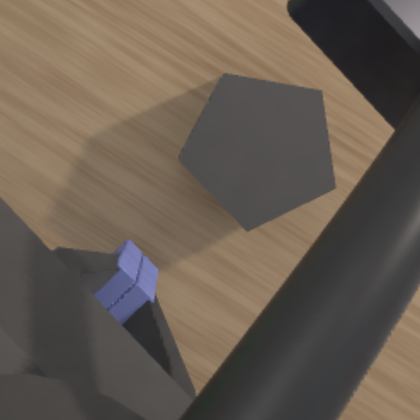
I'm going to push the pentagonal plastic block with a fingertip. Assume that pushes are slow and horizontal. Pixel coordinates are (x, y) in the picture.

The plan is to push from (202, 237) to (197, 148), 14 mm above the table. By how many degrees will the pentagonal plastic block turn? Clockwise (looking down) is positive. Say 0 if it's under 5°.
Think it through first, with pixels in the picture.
In the picture, it goes mostly up.
The center of mass is at (257, 146).
The push's line passes left of the center of mass.
Pushing up, left of the center of mass, turns it clockwise.
Answer: 17
